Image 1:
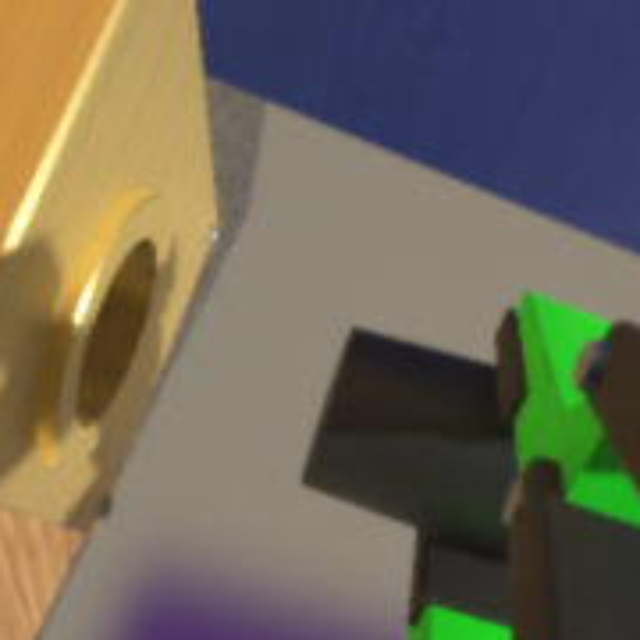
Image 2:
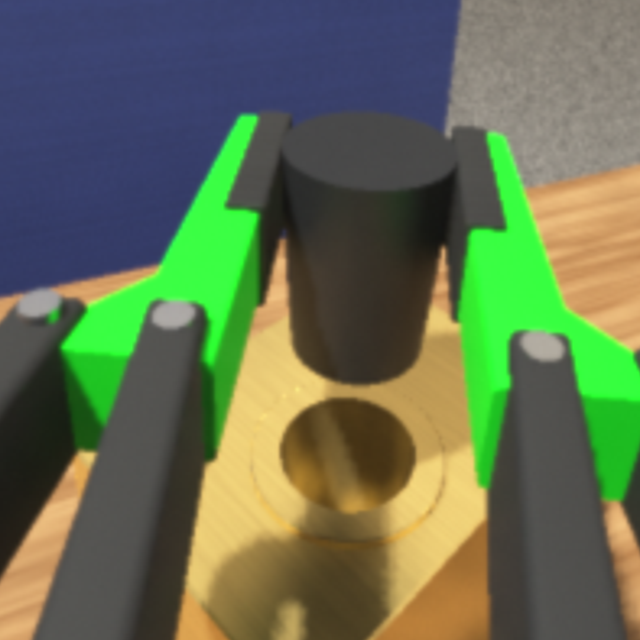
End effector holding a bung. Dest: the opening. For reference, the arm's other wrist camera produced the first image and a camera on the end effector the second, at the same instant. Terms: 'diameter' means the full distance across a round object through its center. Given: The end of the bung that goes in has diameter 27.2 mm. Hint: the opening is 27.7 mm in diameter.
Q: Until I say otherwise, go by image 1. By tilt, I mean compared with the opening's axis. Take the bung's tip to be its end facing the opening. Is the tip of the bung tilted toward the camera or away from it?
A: toward

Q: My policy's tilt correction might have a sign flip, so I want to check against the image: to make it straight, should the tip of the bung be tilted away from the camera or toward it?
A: The tip should be tilted away from the camera.

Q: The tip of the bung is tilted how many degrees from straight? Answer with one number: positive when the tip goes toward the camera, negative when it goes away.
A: +2°
